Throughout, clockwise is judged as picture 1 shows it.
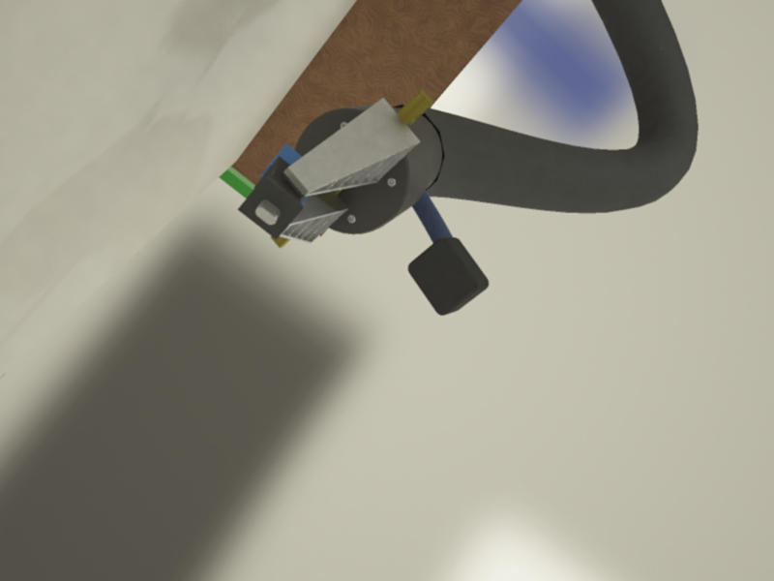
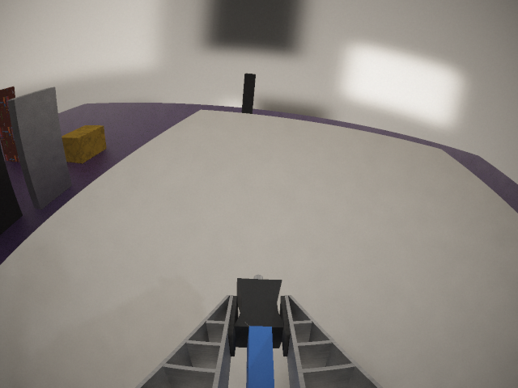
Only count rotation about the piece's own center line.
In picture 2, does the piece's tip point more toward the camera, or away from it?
Away

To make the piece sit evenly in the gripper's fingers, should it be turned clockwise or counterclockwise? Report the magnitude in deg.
Clockwise, 4.3°

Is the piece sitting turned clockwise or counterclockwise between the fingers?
Counterclockwise
